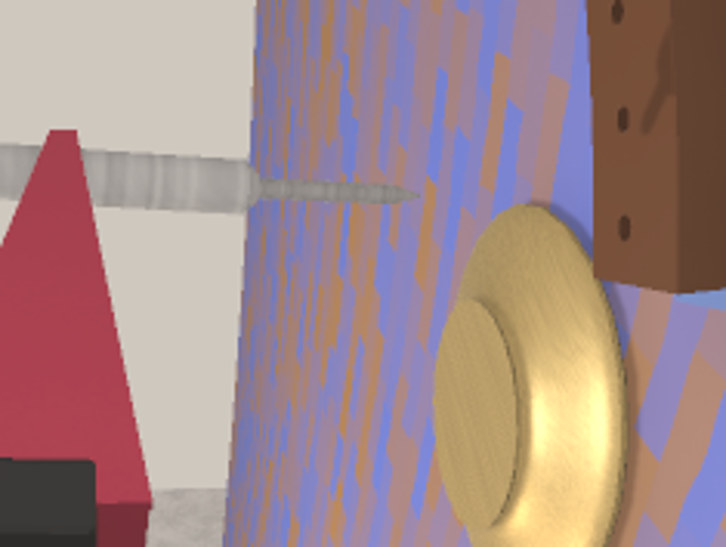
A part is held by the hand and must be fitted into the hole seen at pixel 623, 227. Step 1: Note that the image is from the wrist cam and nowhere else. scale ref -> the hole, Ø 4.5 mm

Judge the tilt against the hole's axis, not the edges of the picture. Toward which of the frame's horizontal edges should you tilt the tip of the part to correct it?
Toward the top edge
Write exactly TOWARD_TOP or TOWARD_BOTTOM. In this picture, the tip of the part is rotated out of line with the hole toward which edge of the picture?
TOWARD_BOTTOM
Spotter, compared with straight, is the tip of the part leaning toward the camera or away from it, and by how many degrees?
Away from the camera, 5°
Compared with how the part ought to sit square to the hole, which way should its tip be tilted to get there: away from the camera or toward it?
Toward it
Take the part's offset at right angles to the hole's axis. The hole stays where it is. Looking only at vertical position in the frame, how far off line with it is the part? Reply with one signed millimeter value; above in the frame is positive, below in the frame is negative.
+7.0 mm
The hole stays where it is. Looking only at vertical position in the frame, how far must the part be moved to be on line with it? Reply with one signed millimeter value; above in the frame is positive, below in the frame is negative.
-7.0 mm
